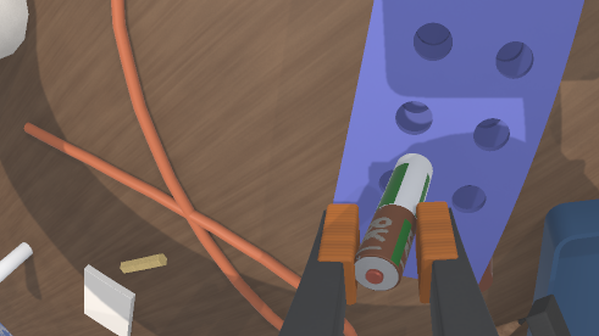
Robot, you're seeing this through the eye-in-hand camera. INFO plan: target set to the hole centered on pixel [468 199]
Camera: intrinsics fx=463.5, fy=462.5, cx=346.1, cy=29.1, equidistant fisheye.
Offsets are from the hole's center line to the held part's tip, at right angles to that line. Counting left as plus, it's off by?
16.4 mm

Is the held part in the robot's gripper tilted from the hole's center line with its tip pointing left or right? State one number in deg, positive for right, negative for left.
7

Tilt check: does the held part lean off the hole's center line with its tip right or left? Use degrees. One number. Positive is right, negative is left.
7

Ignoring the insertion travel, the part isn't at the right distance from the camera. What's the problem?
It's too close to the camera.

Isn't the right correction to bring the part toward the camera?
No
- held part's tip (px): (414, 168)
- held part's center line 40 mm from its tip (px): (380, 262)
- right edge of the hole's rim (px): (486, 198)
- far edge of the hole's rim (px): (468, 213)
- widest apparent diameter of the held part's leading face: 36 px
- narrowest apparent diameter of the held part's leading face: 30 px
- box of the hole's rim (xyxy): [451, 185, 486, 213]
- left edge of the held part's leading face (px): (396, 168)
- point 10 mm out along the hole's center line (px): (470, 217)
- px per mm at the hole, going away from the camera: 2.5
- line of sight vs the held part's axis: 32 degrees
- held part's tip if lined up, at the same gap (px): (470, 225)
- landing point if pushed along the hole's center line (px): (416, 145)
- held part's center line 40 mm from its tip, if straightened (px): (402, 264)
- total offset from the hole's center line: 26.3 mm
